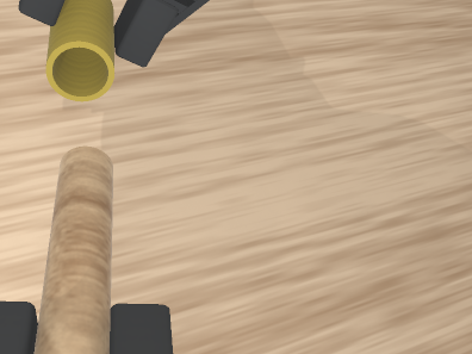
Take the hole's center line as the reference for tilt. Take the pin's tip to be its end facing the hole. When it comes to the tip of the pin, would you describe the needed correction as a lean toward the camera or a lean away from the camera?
Toward
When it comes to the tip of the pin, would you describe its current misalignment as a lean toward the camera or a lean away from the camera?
Away
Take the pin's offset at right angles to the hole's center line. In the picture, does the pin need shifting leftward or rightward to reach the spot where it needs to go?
It needs shifting leftward.
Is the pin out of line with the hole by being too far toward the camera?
No
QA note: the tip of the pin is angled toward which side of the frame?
Right
